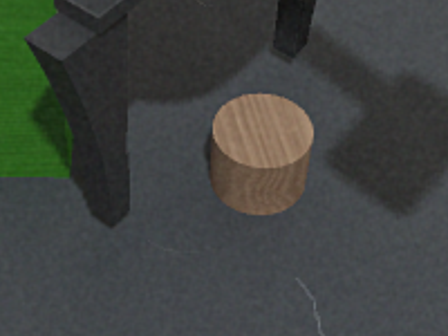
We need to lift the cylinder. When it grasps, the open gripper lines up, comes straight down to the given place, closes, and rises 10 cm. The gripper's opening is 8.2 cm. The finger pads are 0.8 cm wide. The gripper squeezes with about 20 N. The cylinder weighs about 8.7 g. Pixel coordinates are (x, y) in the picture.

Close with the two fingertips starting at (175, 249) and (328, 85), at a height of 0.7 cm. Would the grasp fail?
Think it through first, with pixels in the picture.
Way in: clear.
The fingers overlap it by 1.5 cm from their tips.
Width at the pads: 2.8 cm
Once gripped, the pads press on it head-on.
Weight: about 8.7 g
Center of mass: (260, 154), 0.1 cm horizontally from the middle of where it's gripped
The pads can hold that.
Answer: No
